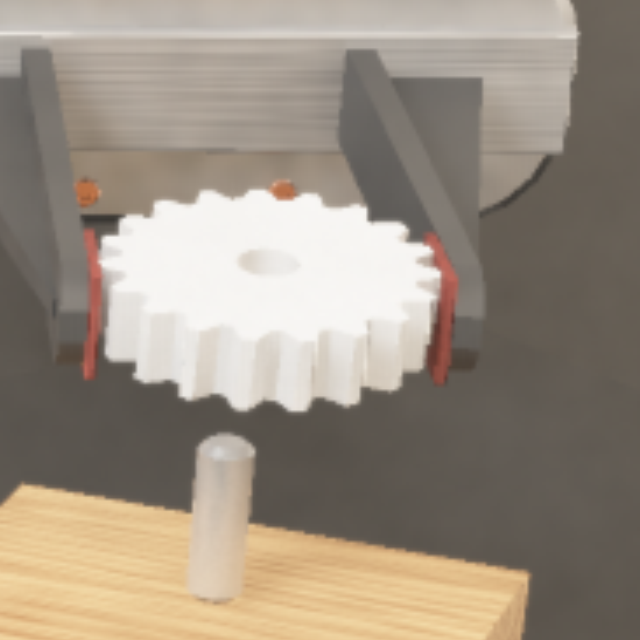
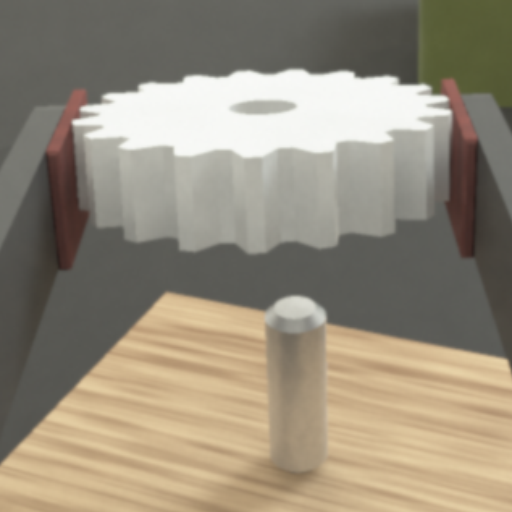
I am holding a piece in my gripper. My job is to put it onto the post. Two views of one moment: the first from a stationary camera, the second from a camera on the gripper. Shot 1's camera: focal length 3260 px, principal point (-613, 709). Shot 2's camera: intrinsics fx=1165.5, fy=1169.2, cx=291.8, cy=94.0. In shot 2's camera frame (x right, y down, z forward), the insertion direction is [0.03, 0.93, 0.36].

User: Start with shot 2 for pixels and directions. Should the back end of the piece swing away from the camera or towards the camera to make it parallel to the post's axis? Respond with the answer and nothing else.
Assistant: towards
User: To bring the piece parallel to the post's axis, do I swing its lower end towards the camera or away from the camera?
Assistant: away
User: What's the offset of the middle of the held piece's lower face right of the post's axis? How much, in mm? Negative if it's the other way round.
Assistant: -3
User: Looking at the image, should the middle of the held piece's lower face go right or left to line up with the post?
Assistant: right
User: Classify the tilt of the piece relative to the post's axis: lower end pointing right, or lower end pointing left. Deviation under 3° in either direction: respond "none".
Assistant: none
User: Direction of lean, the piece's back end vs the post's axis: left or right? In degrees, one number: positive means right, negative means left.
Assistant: 0
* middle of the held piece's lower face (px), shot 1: (260, 330)
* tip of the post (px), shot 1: (226, 441)
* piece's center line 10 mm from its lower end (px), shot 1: (267, 266)
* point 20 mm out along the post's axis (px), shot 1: (238, 308)
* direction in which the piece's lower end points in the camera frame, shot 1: [0.05, 0.82, 0.57]
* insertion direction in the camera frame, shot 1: [0.03, 0.90, 0.43]
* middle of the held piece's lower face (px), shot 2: (266, 189)
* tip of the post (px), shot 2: (294, 307)
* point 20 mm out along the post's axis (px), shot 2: (290, 168)
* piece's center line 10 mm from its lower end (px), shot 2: (263, 112)
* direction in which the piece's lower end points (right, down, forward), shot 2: [0.03, 0.98, 0.21]
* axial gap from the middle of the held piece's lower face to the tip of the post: 17 mm
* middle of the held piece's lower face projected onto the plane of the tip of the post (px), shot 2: (270, 306)
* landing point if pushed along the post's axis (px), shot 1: (250, 443)
